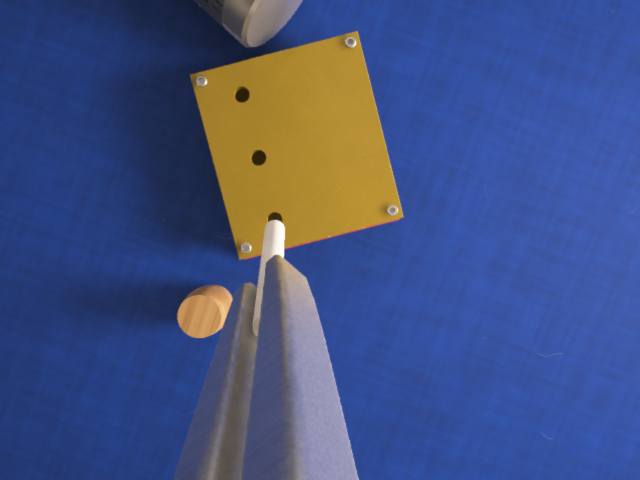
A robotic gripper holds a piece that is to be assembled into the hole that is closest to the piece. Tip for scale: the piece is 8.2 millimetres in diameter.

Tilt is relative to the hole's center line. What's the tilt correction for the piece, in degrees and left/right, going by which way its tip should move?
3° right
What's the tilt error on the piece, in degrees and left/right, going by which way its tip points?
3° left
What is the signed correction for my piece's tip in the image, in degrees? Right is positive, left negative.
3°
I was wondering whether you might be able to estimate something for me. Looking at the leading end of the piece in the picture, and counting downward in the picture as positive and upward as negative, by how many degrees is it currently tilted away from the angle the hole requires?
-21°
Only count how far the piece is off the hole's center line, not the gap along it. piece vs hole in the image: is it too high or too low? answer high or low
low
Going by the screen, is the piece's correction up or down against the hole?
The correction is up on the screen.
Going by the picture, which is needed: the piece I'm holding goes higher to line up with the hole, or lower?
higher
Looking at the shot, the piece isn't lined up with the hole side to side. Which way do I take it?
Left
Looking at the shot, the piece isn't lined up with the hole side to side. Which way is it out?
Right
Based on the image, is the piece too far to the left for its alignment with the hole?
No
